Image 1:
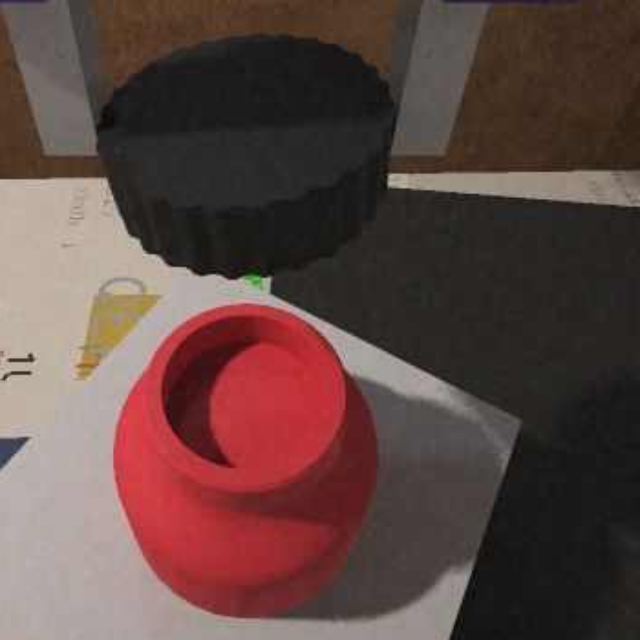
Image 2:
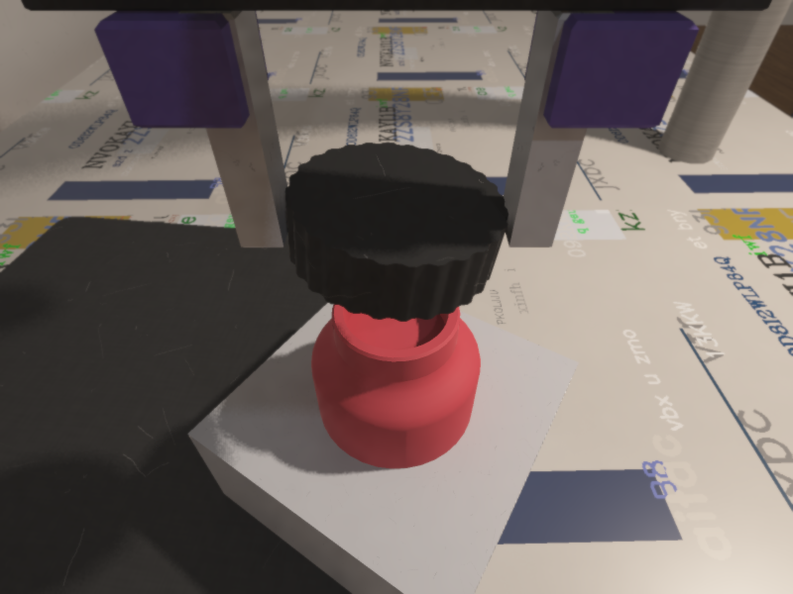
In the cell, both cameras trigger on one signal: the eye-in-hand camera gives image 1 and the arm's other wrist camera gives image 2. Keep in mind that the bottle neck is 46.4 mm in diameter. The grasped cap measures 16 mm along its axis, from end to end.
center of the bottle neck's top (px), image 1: (245, 384)
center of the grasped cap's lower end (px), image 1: (250, 174)
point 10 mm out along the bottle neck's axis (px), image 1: (246, 360)
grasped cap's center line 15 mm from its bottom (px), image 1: (242, 111)
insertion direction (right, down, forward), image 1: [0.00, 0.71, 0.71]
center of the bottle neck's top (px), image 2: (395, 308)
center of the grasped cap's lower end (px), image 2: (392, 247)
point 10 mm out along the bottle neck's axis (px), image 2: (395, 288)
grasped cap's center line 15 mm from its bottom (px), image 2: (398, 197)
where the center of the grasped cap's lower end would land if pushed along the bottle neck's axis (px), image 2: (393, 353)
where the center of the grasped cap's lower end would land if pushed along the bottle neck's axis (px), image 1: (249, 309)
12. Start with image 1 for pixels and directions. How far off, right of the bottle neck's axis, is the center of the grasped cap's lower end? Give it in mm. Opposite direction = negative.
0.7
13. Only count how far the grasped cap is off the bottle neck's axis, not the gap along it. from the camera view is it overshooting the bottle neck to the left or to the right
to the right
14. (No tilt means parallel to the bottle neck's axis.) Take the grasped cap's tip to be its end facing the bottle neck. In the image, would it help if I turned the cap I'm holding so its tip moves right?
No
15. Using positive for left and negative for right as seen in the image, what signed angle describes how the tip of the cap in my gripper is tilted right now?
-6°
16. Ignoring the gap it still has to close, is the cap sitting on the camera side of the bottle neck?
No
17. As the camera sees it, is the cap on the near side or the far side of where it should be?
the far side
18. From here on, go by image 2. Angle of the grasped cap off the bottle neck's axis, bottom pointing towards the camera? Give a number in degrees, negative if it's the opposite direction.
0
